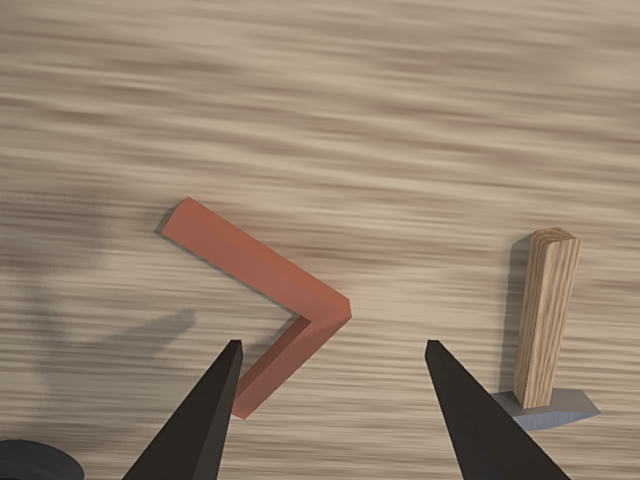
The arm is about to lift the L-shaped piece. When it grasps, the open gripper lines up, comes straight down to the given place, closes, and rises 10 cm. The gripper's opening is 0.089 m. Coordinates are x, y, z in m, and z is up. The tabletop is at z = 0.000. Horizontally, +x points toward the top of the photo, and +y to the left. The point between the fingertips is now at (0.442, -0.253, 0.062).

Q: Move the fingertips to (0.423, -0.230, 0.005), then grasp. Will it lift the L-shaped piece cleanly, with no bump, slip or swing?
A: Yes

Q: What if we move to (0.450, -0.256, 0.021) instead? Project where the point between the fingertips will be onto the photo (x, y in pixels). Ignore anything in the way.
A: (336, 285)

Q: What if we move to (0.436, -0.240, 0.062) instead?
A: (308, 356)

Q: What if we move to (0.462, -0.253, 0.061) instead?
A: (335, 313)

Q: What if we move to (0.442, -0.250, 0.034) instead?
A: (326, 310)

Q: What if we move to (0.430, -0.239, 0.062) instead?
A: (306, 365)

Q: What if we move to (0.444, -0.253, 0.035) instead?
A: (332, 309)

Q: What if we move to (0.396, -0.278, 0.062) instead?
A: (379, 408)

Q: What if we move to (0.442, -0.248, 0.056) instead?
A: (325, 339)
